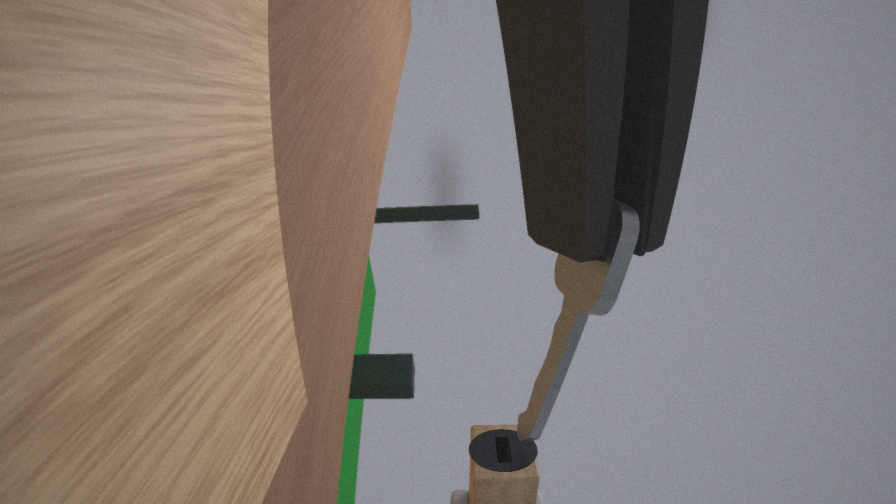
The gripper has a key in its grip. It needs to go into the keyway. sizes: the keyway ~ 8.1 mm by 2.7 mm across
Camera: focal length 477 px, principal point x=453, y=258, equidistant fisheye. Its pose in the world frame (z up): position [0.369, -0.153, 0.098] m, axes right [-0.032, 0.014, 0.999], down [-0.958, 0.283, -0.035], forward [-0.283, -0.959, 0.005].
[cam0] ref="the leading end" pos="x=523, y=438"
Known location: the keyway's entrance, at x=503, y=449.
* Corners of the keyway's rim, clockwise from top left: x=494, y=437, x=508, y=437, x=512, y=462, x=497, y=463
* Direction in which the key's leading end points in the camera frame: [-0.25, 0.93, 0.27]
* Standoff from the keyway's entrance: 3 mm
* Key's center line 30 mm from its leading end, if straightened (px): x=534, y=293
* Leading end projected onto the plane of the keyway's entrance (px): x=522, y=449
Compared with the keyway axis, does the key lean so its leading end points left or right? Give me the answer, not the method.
Left
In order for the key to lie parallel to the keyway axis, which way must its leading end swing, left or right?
Right
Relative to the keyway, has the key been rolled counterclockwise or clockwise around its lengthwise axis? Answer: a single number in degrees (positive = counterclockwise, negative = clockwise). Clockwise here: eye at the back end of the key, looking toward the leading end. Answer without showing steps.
9
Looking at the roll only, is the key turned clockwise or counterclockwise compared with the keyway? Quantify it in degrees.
Counterclockwise, 9°
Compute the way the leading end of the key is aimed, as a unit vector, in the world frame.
[-0.96, 0.00, -0.28]
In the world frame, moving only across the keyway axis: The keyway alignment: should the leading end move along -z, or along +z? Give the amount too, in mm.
-z, 4 mm
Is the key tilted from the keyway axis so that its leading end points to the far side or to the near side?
Near side
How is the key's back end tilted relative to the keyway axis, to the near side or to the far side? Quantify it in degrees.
Far side, 3°
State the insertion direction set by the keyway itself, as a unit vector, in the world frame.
[-1.00, 0.00, -0.03]
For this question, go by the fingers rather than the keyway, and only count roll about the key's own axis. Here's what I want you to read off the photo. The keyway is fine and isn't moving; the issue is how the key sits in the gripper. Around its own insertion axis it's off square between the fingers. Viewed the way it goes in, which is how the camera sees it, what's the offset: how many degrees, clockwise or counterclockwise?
15 degrees clockwise
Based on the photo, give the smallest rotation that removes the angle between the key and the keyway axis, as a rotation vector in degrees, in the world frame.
[0, 14, 0]
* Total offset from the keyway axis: 4 mm
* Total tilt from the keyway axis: 14°
